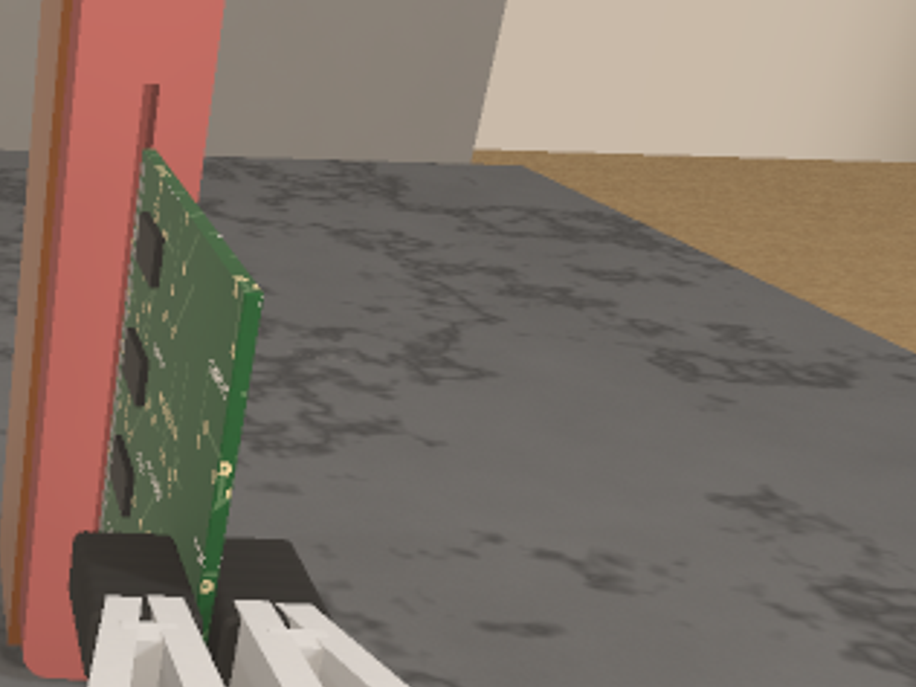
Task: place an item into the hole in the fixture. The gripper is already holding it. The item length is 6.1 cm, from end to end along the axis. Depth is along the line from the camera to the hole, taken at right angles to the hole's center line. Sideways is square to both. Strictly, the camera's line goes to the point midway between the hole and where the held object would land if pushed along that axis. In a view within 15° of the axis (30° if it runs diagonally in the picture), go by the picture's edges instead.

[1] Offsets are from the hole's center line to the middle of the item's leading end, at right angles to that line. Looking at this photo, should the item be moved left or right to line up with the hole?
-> It should be moved right.
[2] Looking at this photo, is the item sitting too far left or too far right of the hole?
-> It's sitting too far left.
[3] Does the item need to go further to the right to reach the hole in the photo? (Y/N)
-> Y
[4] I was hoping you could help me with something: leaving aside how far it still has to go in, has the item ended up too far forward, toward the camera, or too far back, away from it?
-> back
